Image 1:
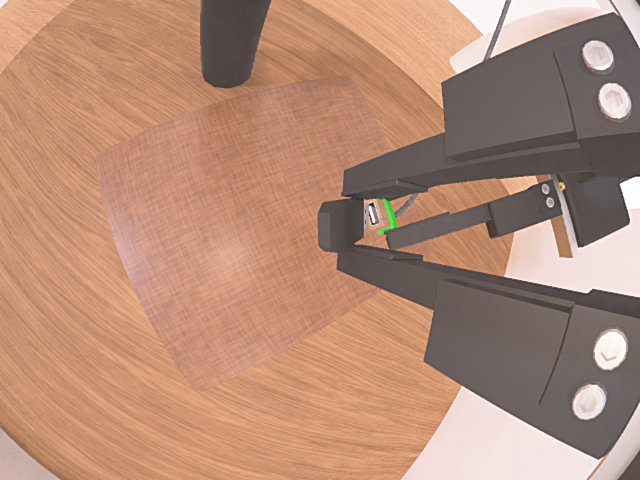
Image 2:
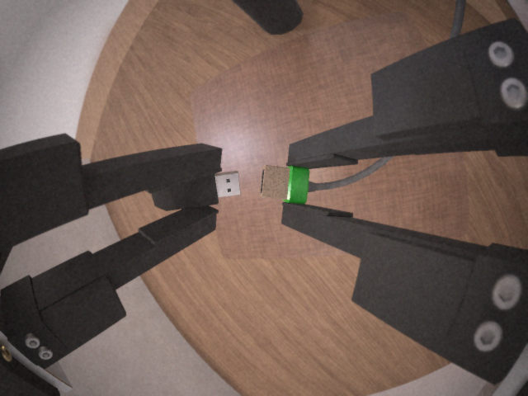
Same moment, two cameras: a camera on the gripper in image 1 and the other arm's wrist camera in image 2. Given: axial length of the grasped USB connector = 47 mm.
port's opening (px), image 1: (372, 213)
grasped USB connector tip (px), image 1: (364, 215)
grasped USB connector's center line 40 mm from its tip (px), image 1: (331, 227)
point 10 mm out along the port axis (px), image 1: (365, 211)
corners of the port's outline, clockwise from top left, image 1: (365, 204), (373, 201), (379, 222), (371, 225)
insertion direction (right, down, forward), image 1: [0.55, 0.01, 0.84]
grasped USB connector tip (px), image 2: (239, 182)
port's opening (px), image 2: (262, 181)
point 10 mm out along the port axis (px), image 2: (243, 179)
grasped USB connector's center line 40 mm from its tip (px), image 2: (164, 192)
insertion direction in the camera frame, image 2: [0.98, 0.09, 0.18]
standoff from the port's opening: 12.1 mm
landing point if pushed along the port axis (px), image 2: (261, 185)
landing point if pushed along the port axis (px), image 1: (373, 217)
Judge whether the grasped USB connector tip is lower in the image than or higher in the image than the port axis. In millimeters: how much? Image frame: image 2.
lower, 2.0 mm
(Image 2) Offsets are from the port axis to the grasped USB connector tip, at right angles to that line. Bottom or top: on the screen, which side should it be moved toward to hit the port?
top
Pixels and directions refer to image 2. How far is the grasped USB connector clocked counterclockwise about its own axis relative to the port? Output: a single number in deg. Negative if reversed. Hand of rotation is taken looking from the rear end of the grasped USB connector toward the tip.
-22
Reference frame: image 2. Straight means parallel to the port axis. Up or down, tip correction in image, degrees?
Down 13°
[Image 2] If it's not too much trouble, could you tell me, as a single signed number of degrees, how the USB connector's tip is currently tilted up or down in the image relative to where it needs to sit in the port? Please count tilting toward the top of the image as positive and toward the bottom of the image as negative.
+13°
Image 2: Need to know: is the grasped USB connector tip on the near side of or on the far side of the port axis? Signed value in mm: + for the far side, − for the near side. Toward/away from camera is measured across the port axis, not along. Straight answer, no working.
+0.3
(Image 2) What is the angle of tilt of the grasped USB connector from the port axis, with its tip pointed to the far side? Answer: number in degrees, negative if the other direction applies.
+2
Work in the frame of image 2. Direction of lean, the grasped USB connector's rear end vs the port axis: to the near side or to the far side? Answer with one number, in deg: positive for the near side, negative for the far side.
+2
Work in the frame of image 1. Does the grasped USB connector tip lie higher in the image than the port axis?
no
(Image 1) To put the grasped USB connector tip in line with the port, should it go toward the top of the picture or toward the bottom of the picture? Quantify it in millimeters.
up, 1.8 mm
